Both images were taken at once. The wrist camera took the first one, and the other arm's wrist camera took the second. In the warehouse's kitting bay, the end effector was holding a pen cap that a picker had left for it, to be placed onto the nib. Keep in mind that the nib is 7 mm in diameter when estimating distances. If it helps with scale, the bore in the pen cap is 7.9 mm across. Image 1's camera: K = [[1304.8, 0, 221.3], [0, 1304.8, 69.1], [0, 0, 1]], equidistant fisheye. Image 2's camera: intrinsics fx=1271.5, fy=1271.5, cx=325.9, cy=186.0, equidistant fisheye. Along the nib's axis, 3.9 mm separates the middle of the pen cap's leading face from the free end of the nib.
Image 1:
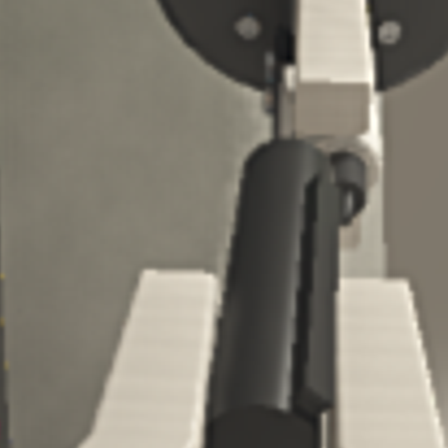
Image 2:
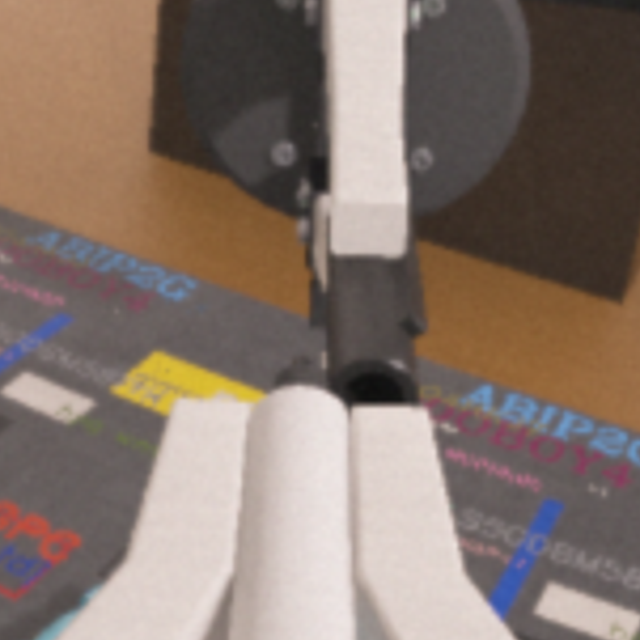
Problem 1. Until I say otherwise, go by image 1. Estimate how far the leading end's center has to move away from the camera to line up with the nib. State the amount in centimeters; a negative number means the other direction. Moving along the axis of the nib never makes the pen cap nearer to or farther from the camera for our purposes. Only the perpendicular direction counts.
+0.95
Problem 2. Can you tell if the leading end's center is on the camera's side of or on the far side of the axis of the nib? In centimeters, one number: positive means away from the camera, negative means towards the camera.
-0.95
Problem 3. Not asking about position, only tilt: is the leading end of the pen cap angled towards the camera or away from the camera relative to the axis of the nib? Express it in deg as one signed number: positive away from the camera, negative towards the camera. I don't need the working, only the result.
0
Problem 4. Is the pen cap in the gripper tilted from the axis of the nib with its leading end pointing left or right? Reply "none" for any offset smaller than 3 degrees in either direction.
none
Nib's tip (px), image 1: [344, 220]
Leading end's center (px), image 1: [287, 176]
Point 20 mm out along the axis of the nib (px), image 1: [347, 313]
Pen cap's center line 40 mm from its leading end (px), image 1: [267, 384]
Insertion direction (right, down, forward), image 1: [0.06, -0.46, 0.89]
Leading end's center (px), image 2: [373, 398]
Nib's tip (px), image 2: [301, 362]
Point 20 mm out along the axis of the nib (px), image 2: [305, 277]
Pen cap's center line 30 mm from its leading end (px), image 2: [366, 283]
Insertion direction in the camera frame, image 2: [0.00, 0.45, -0.90]
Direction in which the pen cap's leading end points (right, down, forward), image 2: [0.00, 0.41, -0.91]
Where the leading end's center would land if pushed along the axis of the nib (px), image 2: [373, 416]
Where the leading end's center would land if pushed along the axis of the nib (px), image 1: [288, 160]
